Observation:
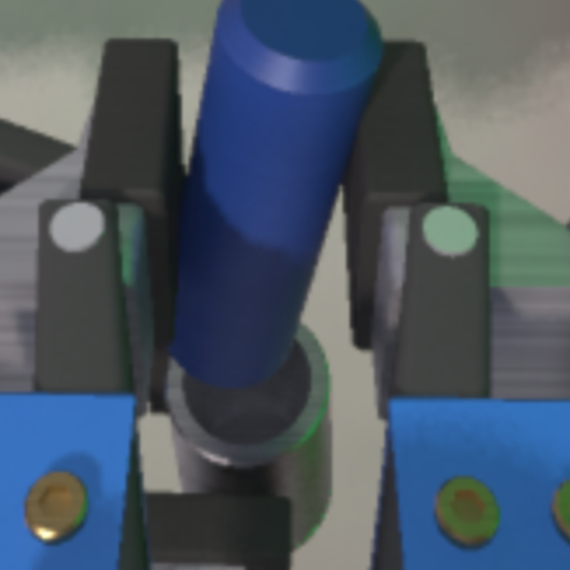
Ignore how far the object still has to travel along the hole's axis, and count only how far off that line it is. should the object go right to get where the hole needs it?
yes

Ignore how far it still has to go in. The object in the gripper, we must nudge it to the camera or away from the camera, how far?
Away from the camera, 3.7 mm.

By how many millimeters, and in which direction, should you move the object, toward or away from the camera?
3.7 mm away from the camera

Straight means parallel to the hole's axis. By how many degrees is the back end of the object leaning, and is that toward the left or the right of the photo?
12°, toward the right.
